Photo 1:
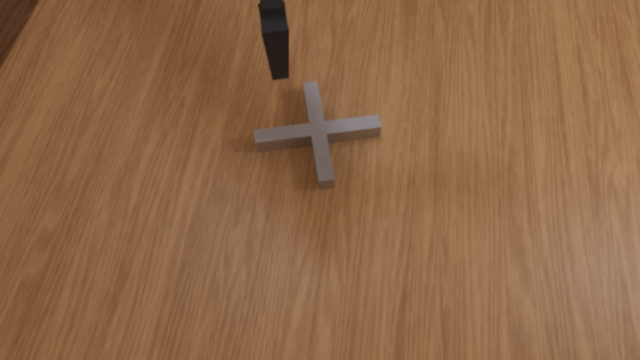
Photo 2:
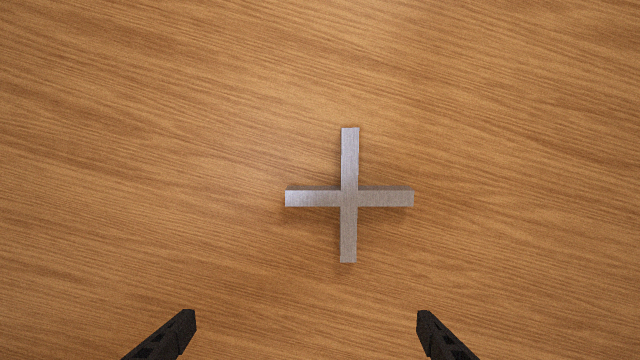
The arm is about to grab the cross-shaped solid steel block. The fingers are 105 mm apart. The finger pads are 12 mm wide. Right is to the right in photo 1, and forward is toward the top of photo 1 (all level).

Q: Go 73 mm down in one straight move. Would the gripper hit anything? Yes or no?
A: No
